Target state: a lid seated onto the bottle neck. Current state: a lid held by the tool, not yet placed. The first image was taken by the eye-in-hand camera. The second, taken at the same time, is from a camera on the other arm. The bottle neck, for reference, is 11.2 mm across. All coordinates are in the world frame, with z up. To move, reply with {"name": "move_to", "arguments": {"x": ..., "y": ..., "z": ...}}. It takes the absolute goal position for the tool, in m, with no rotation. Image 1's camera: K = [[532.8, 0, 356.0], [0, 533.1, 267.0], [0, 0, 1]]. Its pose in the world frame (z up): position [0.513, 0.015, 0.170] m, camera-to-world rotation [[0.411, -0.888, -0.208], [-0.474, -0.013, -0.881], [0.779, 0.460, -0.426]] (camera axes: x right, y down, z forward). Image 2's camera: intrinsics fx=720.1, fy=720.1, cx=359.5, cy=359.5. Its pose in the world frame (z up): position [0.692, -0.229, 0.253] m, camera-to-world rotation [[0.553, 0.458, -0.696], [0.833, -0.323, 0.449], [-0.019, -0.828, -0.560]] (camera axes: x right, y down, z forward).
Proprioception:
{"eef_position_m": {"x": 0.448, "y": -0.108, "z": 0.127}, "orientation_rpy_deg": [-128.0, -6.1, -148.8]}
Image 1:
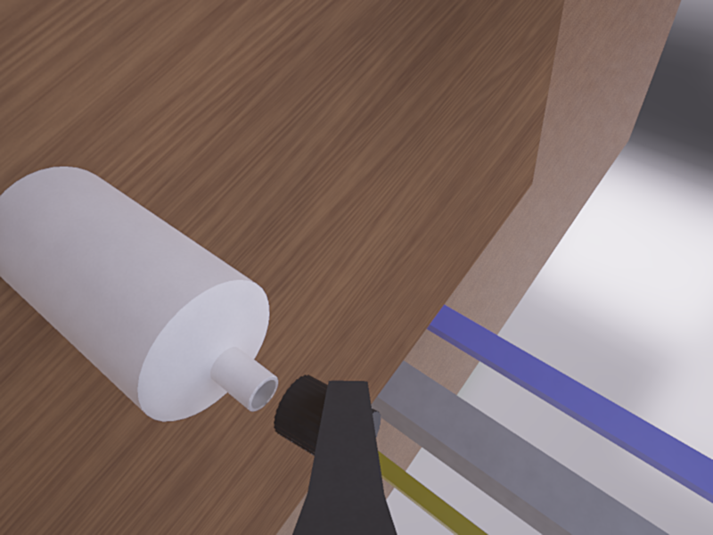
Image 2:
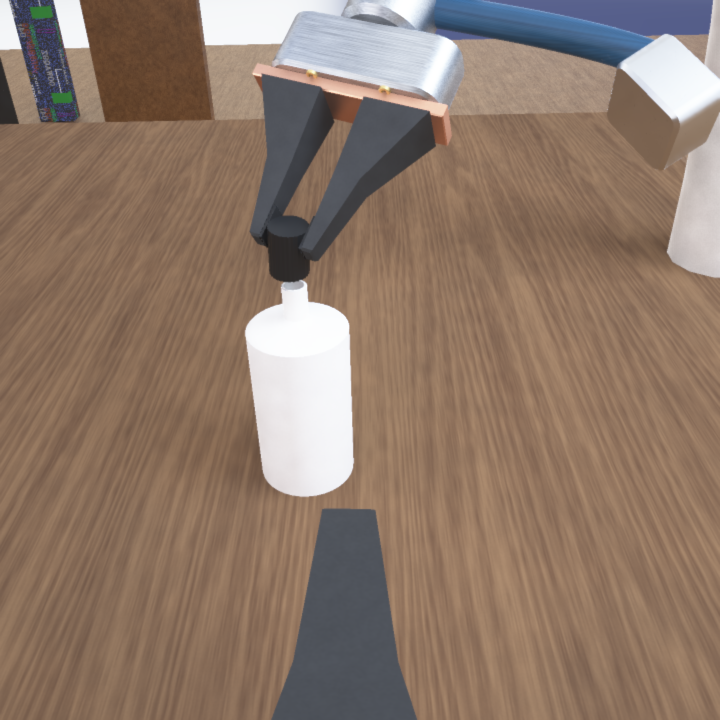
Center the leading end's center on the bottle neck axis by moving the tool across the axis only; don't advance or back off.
{"name": "move_to", "arguments": {"x": 0.446, "y": -0.106, "z": 0.127}}
